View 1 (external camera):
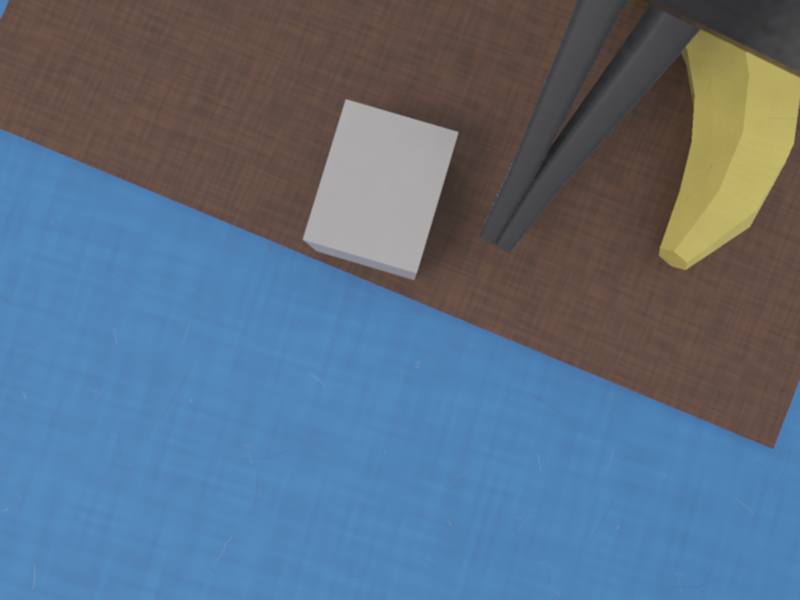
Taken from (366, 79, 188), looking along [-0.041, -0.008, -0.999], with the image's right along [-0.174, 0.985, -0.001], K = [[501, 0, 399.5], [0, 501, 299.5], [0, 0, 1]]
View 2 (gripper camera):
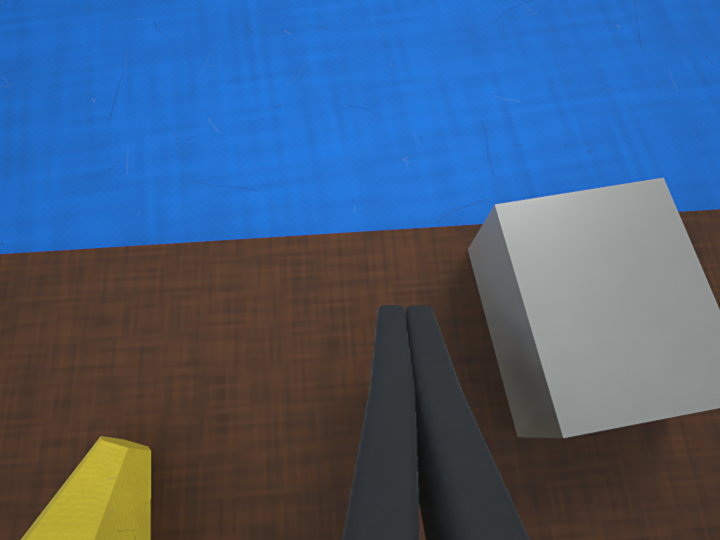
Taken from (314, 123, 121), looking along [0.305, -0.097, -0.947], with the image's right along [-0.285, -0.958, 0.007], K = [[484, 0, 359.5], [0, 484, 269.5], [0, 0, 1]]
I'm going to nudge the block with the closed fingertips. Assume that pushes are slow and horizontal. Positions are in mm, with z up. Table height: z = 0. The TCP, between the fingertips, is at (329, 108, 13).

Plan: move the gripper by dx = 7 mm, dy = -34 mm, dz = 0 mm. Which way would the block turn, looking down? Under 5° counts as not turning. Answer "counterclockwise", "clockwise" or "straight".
clockwise

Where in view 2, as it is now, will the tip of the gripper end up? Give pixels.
(531, 270)

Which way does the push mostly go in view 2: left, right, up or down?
right

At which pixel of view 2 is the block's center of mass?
(588, 311)
